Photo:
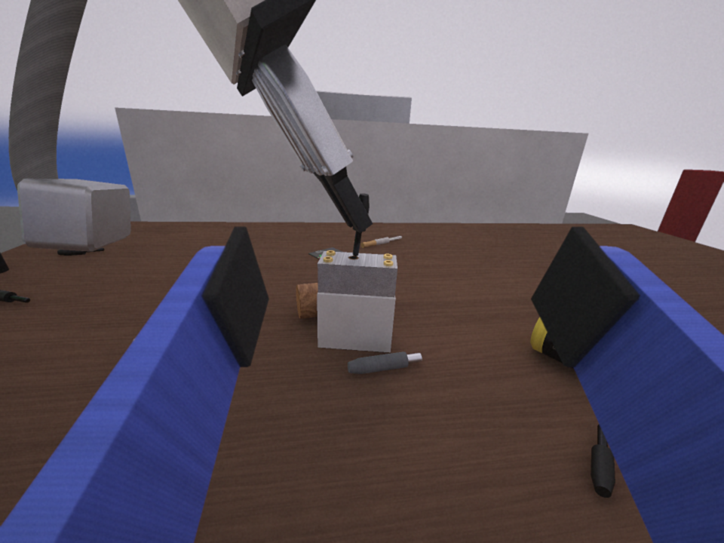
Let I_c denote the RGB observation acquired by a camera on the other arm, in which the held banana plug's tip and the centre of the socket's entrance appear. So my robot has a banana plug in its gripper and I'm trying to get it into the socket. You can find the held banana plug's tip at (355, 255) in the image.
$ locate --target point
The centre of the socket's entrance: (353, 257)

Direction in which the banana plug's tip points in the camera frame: [-0.14, 0.89, 0.43]

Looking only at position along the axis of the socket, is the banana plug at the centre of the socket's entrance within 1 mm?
Yes
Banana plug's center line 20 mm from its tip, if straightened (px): (356, 225)
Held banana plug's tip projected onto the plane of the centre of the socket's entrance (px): (355, 256)

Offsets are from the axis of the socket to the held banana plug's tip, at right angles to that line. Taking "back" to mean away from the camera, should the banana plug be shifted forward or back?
forward

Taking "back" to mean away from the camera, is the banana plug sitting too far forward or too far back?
too far back

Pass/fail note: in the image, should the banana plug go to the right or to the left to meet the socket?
To the left

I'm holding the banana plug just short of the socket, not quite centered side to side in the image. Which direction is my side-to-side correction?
Leftward.

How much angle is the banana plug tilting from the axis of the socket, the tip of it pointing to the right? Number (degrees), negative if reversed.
-6

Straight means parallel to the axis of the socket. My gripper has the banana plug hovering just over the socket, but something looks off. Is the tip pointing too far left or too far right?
Too far left.
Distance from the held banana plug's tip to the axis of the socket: 3.2 mm
